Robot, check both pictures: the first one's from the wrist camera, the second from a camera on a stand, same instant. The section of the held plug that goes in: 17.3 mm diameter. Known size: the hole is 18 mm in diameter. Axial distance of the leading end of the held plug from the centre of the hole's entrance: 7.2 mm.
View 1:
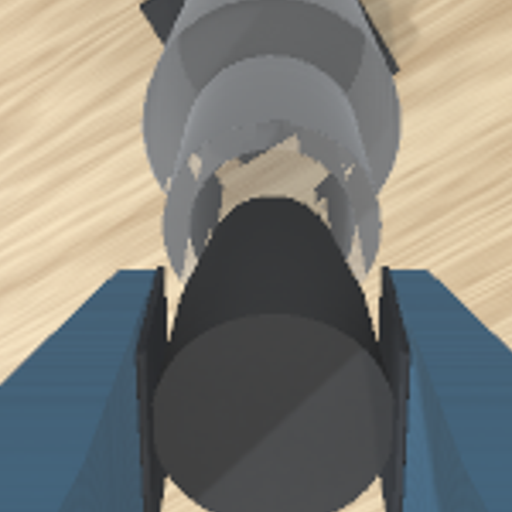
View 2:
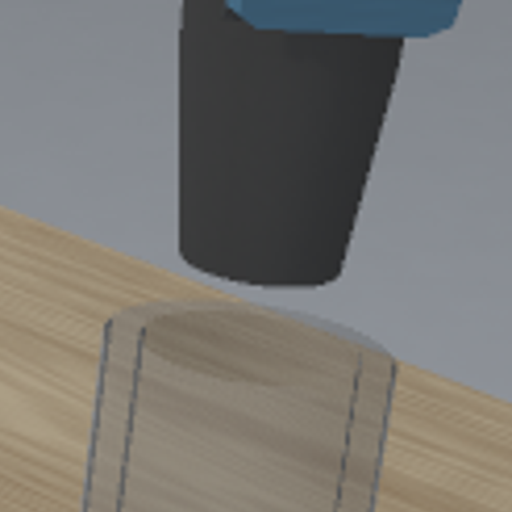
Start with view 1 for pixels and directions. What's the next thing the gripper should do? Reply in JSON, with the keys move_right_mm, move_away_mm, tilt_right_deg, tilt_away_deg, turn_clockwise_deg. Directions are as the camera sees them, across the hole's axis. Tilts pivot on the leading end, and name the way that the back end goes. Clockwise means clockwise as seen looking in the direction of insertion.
{"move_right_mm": 0.0, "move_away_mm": -0.2, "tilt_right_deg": 0, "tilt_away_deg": 0, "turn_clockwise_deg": 0}
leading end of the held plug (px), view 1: [272, 255]
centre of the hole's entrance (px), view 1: [272, 229]
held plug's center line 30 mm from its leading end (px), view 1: [273, 396]
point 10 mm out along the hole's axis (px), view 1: [272, 263]
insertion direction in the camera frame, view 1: [0.00, -0.38, 0.93]
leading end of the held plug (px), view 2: [260, 261]
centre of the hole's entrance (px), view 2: [250, 347]
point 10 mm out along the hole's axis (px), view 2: [267, 227]
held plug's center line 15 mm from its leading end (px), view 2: [285, 77]
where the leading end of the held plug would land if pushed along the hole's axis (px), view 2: [247, 347]
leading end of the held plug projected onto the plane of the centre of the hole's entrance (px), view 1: [272, 231]
